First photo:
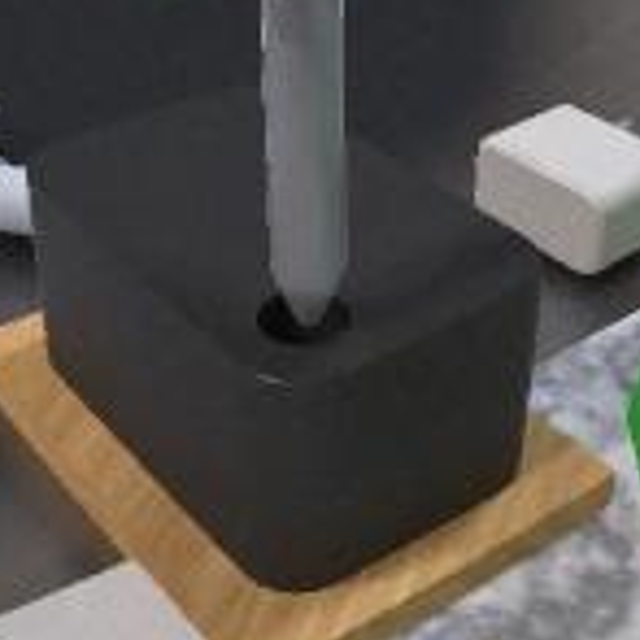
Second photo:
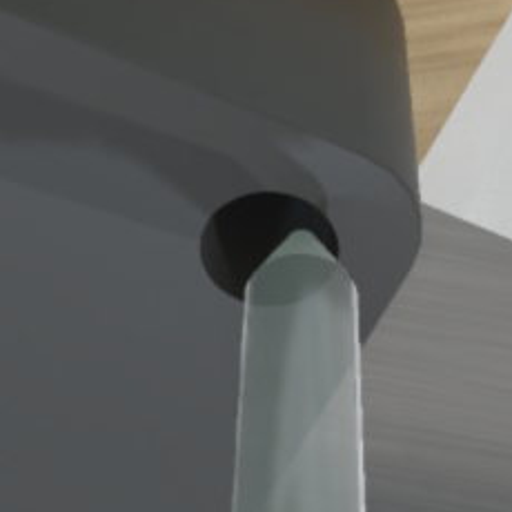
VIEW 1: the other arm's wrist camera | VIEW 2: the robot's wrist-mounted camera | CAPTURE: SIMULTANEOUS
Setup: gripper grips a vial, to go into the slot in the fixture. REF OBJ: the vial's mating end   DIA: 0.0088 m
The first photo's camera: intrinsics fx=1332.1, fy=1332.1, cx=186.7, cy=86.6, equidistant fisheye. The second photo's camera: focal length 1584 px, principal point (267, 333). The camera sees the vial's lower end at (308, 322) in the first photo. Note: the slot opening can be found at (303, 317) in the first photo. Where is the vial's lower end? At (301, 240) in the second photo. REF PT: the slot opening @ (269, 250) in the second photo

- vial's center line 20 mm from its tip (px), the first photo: (306, 177)
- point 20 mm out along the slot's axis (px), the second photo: (262, 403)
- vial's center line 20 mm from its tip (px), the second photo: (299, 400)
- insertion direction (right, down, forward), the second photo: [0.03, -0.61, 0.79]
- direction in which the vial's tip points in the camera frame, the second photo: [0.02, -0.62, 0.78]
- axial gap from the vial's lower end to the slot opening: 1.8 mm
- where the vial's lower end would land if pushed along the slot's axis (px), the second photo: (301, 228)
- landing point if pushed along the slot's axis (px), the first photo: (308, 334)

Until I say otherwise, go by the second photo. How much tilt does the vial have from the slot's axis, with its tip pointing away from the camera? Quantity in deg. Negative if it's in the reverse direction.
-1

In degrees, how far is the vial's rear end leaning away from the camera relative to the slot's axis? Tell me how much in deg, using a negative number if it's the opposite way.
+1

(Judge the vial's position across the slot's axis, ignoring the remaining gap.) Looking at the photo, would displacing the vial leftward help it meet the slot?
Yes

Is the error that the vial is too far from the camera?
No

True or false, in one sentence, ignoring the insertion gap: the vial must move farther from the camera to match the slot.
True, it must move farther from the camera.

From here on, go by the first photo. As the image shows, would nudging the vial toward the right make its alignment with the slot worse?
Yes

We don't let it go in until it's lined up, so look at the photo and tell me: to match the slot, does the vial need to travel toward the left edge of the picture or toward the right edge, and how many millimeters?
Toward the left edge, 0.6 mm

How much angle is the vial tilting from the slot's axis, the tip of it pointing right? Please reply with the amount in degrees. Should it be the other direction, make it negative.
+1
